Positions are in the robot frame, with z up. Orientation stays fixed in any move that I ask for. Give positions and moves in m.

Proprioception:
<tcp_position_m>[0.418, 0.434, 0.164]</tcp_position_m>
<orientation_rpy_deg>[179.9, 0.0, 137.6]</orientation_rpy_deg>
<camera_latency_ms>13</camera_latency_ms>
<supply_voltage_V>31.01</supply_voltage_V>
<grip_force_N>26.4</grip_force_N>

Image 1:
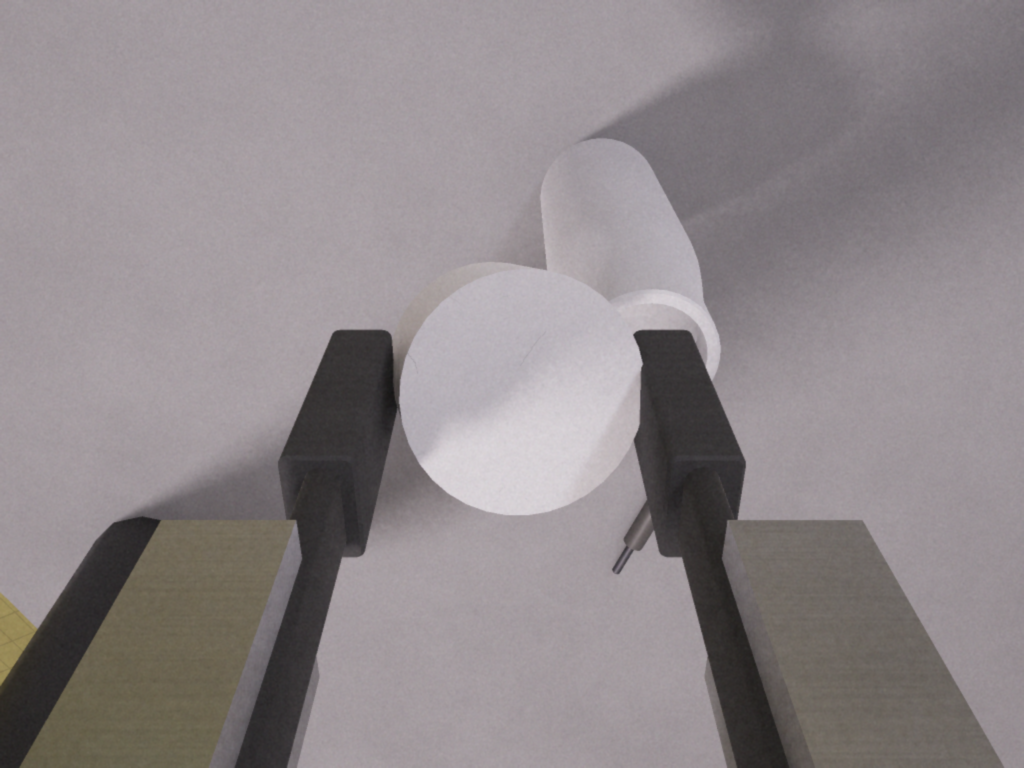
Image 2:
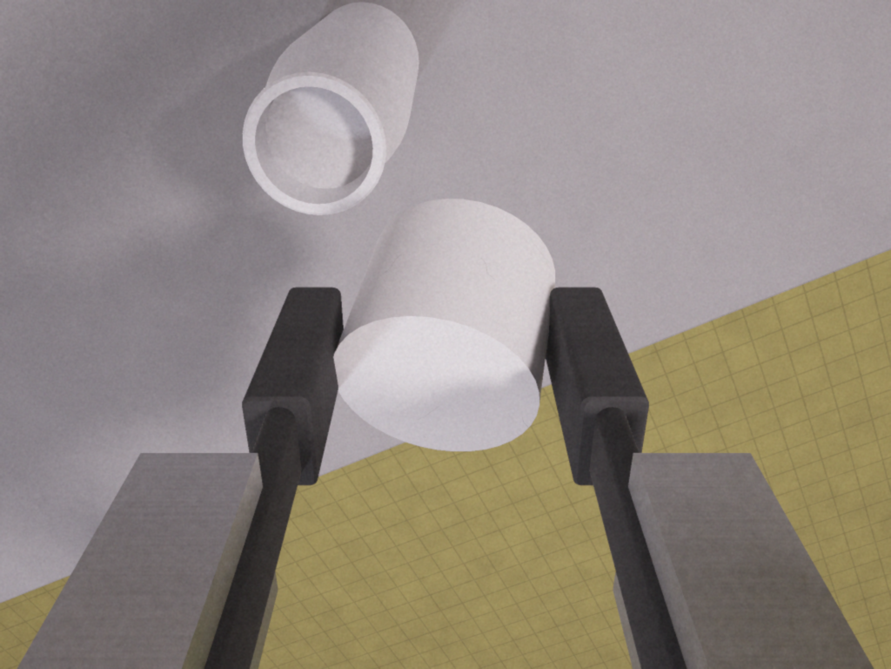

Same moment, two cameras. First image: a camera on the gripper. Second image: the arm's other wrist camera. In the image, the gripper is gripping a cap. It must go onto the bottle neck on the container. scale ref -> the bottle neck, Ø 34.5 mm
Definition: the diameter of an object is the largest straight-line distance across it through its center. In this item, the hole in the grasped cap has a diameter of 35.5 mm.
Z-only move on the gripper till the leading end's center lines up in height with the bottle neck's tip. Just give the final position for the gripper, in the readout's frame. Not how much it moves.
[0.418, 0.434, 0.129]
